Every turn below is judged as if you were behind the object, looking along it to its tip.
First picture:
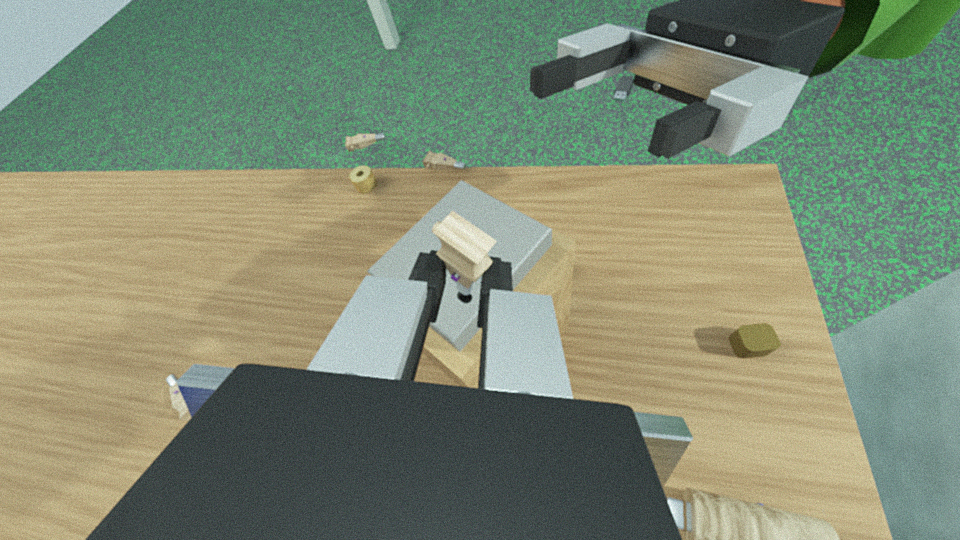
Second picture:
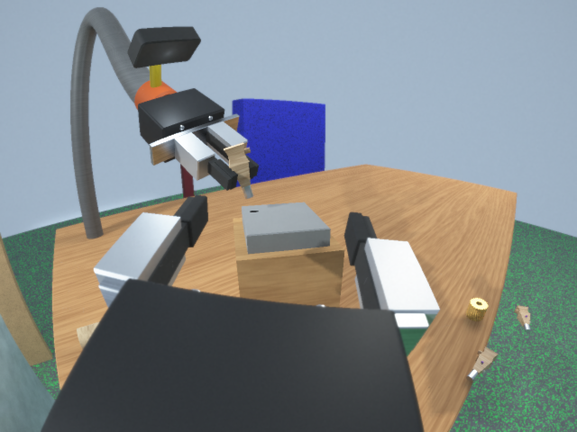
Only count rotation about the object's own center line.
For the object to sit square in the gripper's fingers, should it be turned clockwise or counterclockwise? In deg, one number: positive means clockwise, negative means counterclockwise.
-32
